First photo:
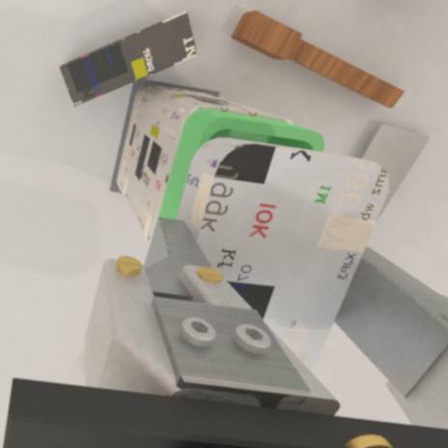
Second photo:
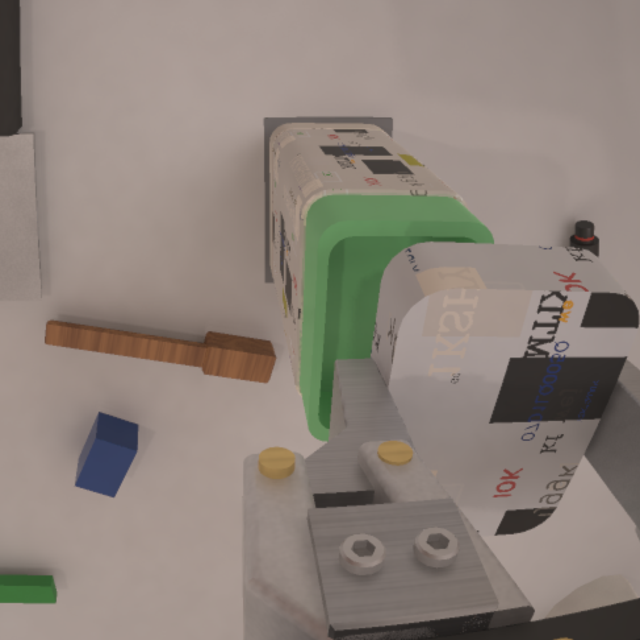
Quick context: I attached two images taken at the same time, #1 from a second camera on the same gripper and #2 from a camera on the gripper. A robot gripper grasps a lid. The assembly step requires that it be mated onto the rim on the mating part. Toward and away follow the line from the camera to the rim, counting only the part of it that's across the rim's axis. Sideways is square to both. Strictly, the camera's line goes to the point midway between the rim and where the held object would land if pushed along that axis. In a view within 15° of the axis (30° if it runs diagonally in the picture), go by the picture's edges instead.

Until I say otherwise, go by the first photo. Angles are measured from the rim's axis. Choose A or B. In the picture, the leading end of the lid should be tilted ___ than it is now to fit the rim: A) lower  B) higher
B
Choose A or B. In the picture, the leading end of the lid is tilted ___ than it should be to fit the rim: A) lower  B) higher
A
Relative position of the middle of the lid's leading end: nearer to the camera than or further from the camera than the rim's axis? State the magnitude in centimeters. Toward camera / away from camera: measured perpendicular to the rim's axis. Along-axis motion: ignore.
Nearer, 0.5 cm
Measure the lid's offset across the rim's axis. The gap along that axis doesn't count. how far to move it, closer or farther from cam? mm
farther, 5 mm
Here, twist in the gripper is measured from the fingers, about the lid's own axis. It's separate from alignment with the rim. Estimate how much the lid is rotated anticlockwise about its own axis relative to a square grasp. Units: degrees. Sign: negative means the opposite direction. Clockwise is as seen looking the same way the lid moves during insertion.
0
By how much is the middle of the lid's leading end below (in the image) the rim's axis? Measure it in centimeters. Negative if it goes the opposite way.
0.8
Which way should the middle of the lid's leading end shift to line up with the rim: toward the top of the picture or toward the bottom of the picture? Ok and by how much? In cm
Up, 0.8 cm
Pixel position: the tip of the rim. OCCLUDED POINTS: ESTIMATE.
(238, 209)
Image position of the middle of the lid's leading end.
(242, 252)
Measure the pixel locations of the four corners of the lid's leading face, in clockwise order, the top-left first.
(197, 133), (351, 156), (278, 348), (146, 336)
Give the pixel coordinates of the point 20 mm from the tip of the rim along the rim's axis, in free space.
(269, 234)
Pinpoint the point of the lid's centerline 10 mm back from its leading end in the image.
(262, 266)
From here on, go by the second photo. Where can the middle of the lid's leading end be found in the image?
(472, 383)
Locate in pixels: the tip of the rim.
(398, 340)
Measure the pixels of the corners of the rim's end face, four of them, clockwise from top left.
(318, 220), (497, 222), (456, 435), (306, 442)
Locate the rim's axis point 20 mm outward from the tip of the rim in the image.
(423, 392)
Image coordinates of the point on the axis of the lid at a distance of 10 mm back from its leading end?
(487, 419)
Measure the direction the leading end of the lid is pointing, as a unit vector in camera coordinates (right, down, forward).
[0.07, -0.62, 0.78]
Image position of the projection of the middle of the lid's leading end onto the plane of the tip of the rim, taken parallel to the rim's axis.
(436, 321)
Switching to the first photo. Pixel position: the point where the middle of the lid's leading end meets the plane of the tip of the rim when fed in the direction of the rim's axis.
(210, 218)
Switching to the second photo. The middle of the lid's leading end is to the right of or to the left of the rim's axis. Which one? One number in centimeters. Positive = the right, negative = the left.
0.9
